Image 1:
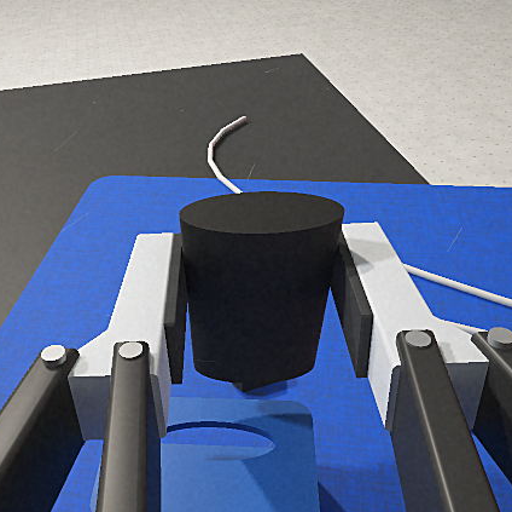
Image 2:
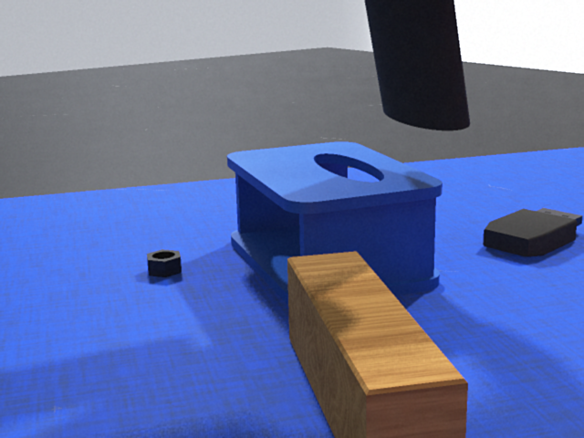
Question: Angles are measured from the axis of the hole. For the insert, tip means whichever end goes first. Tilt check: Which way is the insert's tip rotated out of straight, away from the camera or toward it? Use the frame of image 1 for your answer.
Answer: The tip is rotated 12° away from the camera.

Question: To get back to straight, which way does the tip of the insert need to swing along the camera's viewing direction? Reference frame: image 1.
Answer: Toward the camera

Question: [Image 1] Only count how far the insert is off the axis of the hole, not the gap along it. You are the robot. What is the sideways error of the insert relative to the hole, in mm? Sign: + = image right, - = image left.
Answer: +14 mm

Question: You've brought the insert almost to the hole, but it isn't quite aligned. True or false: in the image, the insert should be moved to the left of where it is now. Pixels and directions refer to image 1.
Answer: True

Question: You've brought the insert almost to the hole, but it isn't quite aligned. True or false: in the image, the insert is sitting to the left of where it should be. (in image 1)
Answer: False

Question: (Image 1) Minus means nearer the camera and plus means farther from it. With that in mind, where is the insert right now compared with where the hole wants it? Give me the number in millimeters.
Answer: +17 mm

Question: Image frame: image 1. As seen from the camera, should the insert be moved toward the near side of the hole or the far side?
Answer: near

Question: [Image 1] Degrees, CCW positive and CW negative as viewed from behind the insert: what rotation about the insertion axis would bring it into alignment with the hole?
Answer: -4°
